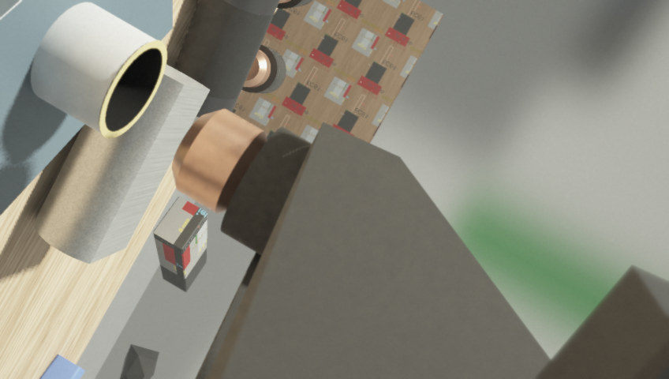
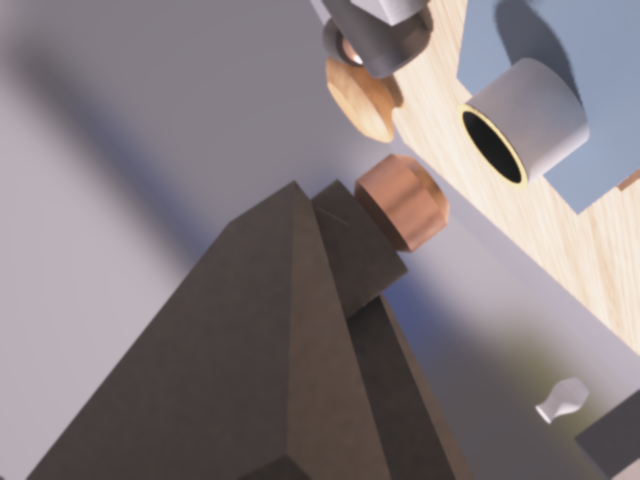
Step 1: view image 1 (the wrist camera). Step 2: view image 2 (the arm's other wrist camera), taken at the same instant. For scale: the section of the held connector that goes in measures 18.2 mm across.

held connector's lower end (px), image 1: [190, 143]
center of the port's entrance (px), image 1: [134, 90]
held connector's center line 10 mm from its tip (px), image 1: [235, 169]
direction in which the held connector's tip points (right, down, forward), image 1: [-0.86, -0.50, 0.04]
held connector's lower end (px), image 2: [428, 182]
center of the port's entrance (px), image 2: [491, 147]
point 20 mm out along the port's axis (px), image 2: [412, 208]
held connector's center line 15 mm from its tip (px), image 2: [368, 228]
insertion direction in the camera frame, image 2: [0.79, -0.61, -0.02]
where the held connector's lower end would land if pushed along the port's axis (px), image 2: [487, 136]
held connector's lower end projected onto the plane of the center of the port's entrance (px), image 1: [125, 105]
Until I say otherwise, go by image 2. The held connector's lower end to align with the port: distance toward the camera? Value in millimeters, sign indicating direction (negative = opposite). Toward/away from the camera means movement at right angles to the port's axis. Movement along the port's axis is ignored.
-3
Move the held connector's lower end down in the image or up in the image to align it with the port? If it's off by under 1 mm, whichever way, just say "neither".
down
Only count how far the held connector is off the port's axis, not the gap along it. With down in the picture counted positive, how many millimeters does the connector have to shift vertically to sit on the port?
2 mm
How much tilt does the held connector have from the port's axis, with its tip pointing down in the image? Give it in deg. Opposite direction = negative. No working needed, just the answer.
0.0
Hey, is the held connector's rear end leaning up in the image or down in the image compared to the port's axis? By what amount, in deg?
0.0°
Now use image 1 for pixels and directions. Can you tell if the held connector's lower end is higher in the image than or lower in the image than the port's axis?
lower
